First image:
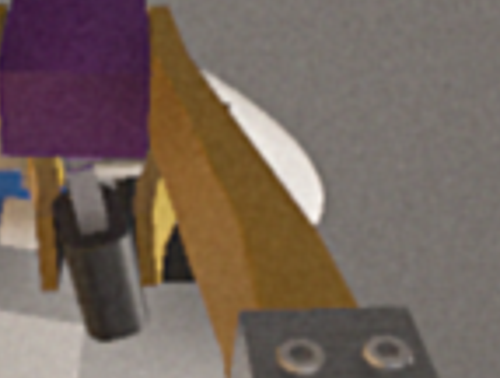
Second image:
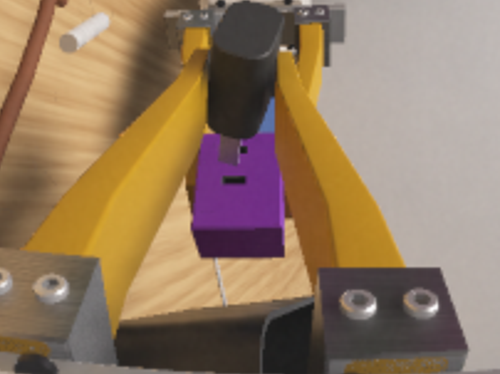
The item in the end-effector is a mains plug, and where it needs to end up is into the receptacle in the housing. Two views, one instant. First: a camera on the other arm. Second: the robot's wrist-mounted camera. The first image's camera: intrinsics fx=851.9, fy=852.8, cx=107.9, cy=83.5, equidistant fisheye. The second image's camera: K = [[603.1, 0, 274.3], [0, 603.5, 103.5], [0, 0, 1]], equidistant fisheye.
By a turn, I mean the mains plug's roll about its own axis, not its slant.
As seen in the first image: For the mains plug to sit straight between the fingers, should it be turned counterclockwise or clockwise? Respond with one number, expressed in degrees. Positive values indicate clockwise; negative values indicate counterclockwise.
14
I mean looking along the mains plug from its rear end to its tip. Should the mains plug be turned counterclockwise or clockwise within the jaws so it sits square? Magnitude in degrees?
counterclockwise, 14°
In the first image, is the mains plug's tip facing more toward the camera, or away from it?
toward
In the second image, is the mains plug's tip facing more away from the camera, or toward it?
away
